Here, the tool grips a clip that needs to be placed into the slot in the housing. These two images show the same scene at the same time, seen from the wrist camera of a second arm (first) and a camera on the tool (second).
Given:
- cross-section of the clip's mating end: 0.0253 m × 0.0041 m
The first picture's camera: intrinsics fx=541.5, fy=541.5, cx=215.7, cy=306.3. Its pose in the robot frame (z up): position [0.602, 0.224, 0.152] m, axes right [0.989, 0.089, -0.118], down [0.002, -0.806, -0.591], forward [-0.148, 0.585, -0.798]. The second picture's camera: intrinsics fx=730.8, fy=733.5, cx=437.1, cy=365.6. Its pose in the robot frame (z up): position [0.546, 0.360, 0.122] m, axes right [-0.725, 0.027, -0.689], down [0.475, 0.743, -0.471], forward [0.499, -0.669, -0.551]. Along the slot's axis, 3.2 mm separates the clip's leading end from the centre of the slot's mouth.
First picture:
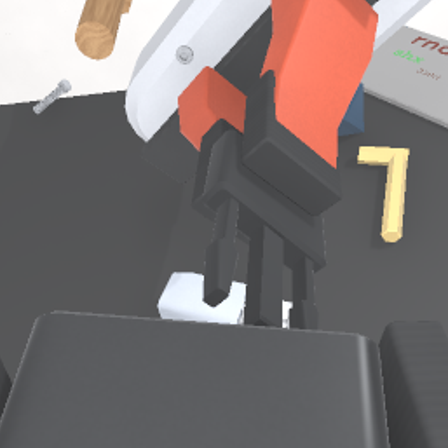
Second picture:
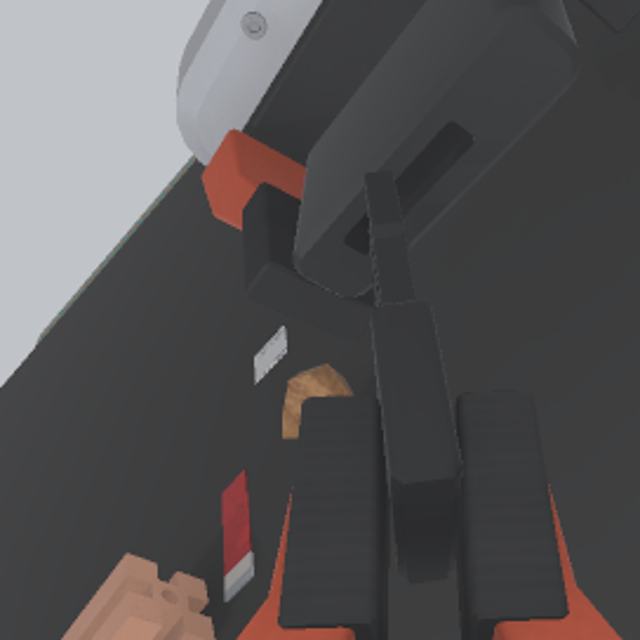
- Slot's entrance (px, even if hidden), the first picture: x=225, y=342
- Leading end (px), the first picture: x=262, y=329
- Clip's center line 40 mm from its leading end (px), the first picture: x=268, y=195
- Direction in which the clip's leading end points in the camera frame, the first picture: [-0.09, 0.70, -0.71]
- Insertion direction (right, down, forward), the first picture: [-0.09, 0.80, -0.59]
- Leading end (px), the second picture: x=382, y=234
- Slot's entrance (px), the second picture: x=405, y=193
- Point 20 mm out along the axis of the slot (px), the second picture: x=405, y=286
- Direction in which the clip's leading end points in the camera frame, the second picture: [-0.15, -0.80, 0.58]
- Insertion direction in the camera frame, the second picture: [-0.03, -0.75, 0.66]
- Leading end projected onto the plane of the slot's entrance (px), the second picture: x=383, y=220
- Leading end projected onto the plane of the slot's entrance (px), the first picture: x=261, y=346
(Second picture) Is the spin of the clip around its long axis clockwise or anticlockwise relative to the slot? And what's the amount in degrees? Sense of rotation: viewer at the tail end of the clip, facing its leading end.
Anticlockwise, 39°
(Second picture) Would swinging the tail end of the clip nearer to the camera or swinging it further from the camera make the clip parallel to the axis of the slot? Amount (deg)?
Nearer, 5°
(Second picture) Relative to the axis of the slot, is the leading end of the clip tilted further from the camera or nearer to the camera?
Nearer
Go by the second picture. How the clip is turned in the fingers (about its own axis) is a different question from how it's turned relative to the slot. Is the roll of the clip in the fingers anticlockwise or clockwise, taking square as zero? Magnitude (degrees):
0°
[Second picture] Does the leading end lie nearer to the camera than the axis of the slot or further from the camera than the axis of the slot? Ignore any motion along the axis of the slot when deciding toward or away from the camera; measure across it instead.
Further
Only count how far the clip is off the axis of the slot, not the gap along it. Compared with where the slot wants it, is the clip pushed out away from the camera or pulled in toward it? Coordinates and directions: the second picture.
Pushed out
